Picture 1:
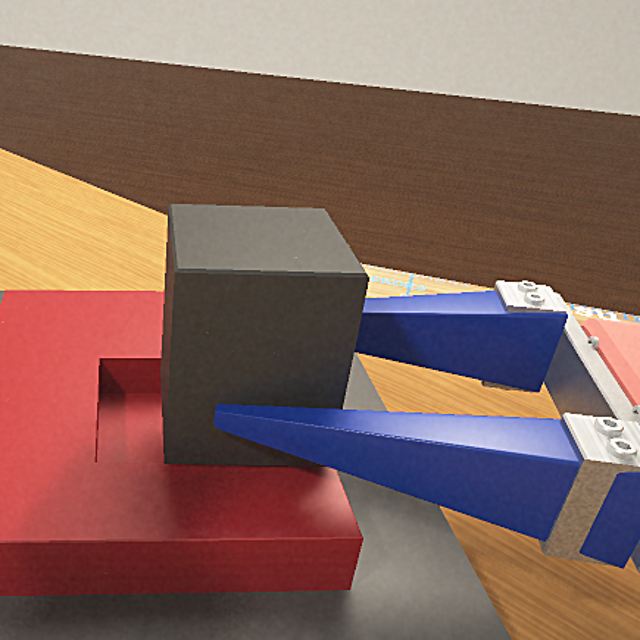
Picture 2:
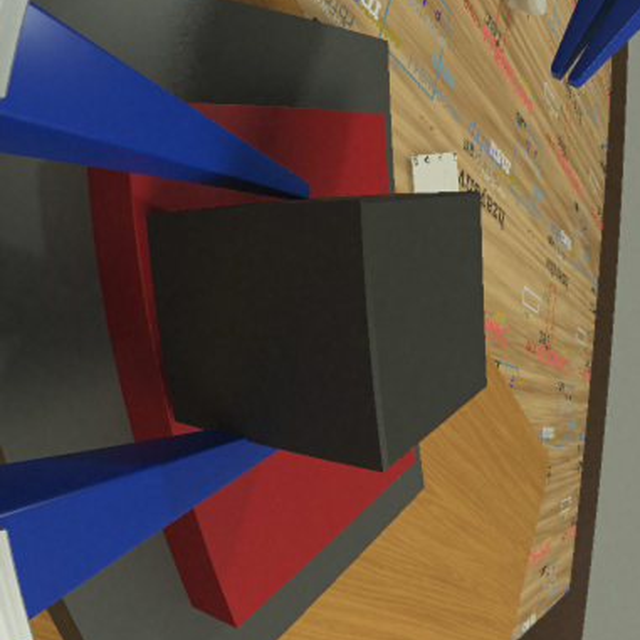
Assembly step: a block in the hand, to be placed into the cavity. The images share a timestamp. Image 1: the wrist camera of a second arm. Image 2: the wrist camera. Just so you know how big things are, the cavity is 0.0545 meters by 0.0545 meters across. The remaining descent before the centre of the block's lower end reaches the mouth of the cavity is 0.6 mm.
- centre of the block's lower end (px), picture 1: (237, 416)
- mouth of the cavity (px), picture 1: (183, 404)
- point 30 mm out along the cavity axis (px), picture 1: (188, 322)
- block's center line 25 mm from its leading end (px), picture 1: (245, 347)
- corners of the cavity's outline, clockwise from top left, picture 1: (99, 357), (254, 358), (286, 461), (95, 462)
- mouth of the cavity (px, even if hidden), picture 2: (272, 312)
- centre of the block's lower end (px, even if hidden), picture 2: (228, 300)
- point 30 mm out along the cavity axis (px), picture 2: (360, 317)
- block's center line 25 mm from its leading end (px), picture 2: (301, 305)
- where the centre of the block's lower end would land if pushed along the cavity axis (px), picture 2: (226, 300)
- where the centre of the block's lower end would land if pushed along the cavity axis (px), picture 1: (237, 418)
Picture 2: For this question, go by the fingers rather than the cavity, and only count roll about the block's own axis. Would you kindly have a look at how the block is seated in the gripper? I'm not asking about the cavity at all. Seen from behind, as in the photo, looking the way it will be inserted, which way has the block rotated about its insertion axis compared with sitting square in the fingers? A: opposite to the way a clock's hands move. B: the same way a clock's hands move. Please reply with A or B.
A
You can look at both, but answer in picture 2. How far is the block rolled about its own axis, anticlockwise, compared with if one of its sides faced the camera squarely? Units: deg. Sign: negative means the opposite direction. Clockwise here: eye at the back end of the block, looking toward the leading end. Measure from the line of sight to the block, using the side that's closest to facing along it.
14
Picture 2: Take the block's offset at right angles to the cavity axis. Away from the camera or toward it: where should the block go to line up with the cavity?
Away from it
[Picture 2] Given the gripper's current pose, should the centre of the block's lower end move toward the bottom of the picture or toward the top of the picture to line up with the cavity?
down
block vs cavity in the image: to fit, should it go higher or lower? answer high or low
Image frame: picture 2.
low
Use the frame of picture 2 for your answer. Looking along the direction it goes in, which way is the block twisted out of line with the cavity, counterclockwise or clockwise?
It's twisted 2° clockwise out of line.
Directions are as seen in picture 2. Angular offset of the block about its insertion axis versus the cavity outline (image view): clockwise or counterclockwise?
clockwise
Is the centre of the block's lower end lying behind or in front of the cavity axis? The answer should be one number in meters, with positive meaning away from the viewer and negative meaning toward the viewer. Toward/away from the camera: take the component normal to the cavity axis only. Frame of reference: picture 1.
-0.0044
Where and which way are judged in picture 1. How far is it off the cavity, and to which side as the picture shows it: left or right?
17.2 mm to the right
